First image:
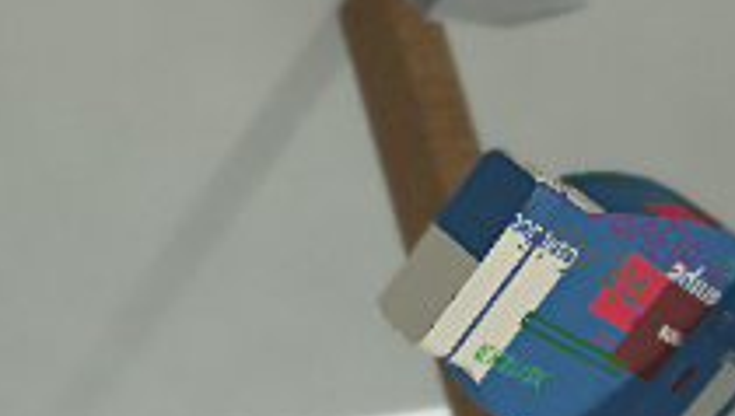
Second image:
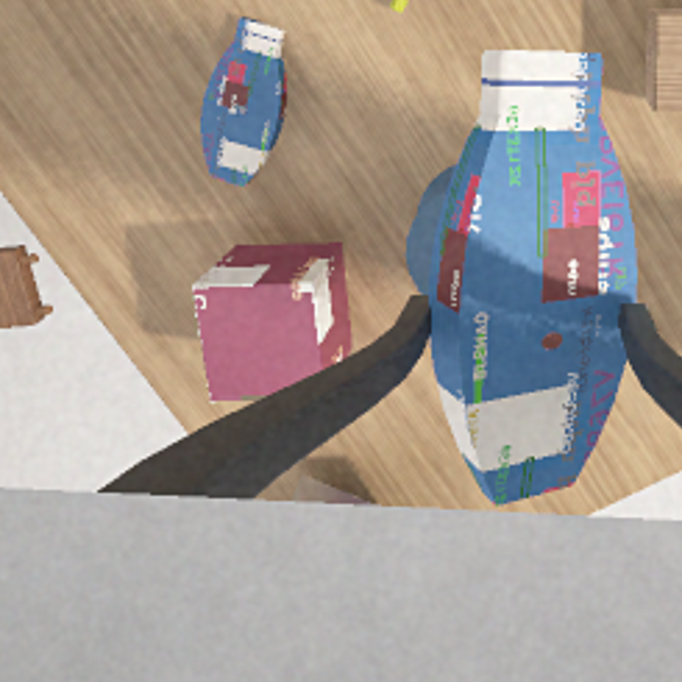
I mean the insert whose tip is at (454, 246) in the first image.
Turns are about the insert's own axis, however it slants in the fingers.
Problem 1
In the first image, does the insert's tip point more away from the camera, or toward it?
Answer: Toward
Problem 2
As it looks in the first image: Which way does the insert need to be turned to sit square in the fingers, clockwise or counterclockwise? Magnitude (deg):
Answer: Clockwise, 32°
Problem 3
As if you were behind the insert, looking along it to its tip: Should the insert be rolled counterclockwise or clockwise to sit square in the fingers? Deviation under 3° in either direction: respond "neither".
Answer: Counterclockwise
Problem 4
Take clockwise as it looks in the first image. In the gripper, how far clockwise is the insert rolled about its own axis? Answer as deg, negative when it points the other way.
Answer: -32
